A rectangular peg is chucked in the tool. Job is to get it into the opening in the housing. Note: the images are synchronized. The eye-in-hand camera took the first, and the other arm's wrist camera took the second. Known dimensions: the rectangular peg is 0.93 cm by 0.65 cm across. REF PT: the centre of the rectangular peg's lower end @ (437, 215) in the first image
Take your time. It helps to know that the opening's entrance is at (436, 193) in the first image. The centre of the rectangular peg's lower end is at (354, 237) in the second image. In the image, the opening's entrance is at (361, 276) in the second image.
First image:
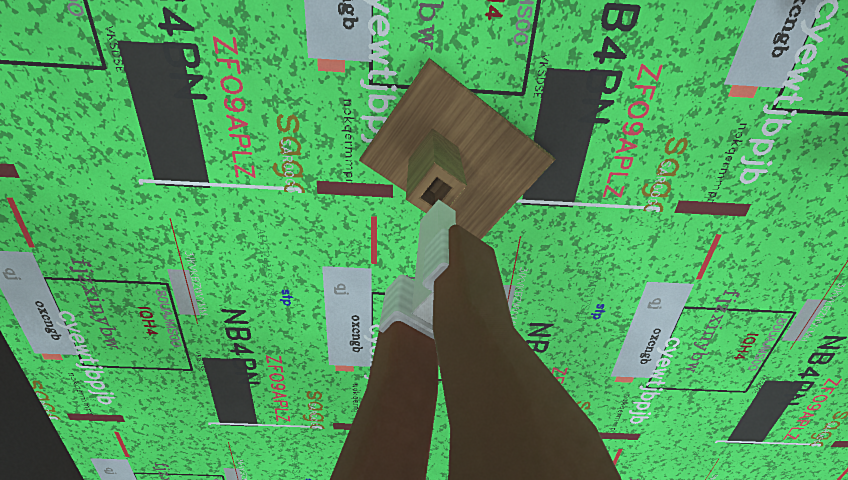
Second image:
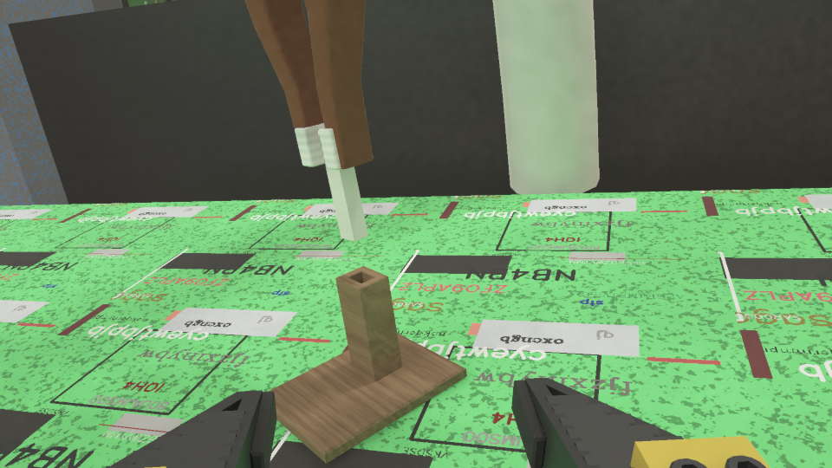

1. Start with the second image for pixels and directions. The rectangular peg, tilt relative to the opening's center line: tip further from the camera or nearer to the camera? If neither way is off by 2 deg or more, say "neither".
nearer

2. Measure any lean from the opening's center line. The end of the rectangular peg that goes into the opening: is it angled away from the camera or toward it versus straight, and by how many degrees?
Toward the camera, 3.8°

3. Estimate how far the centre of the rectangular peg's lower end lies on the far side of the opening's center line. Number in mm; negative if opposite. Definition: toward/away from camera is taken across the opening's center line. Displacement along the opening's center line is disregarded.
0.0

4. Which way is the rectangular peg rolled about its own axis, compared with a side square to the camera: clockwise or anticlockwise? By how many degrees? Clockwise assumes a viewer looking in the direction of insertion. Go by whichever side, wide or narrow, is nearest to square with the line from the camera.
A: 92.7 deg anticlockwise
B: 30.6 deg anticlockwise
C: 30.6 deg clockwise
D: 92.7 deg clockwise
B
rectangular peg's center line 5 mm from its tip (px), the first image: (437, 223)
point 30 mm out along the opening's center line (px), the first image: (439, 236)
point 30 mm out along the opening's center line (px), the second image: (349, 204)
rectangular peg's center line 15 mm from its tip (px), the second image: (346, 200)
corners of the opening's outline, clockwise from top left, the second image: (347, 276), (361, 270), (375, 276), (361, 282)
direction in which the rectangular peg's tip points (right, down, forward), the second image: [0.17, 0.94, 0.30]
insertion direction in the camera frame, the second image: [0.12, 0.92, 0.36]
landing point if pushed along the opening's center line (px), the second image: (361, 276)
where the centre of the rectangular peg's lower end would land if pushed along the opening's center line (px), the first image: (436, 193)
